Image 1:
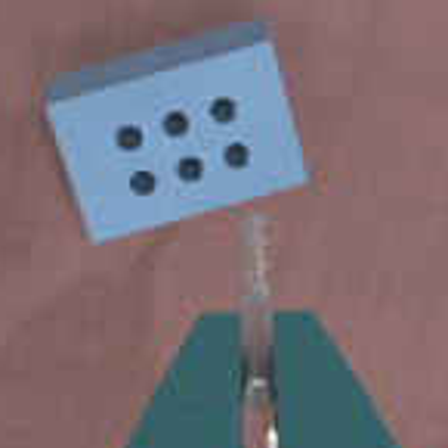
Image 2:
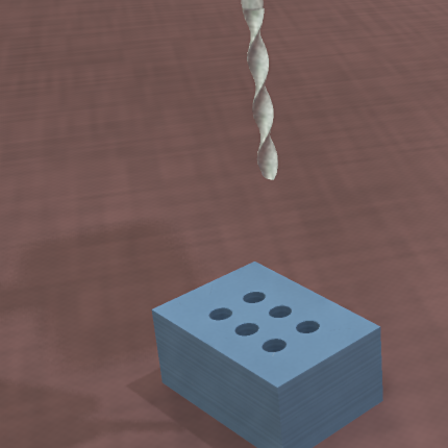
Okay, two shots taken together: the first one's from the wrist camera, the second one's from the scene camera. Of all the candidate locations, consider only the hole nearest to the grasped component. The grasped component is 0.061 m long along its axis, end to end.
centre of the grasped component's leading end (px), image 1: (253, 219)
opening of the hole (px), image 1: (236, 156)
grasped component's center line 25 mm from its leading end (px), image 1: (255, 278)
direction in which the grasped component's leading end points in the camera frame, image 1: [-0.02, -0.37, 0.93]
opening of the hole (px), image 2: (274, 344)
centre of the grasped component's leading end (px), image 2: (269, 176)
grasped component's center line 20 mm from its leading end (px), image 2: (259, 78)
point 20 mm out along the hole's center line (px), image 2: (267, 263)
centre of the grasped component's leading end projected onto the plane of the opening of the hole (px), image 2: (282, 341)
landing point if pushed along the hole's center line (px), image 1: (234, 145)
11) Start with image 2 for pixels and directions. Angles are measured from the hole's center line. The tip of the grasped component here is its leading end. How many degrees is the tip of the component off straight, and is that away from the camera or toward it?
5°, toward the camera
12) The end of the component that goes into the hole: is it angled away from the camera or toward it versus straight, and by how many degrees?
Toward the camera, 5°
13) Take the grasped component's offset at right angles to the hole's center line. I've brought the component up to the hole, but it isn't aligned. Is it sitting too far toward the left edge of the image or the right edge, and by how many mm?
The right edge, 1.9 mm
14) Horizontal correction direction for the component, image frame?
left
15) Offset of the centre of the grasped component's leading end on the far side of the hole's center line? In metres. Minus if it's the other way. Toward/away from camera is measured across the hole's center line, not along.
0.0010
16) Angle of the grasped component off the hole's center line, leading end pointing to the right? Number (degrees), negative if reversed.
1
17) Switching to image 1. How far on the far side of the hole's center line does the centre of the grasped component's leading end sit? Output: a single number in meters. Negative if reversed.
-0.0021
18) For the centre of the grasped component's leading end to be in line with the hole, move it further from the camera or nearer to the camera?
further
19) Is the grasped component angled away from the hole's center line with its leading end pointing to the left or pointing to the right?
right
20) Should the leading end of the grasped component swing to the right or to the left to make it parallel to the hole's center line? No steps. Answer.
left
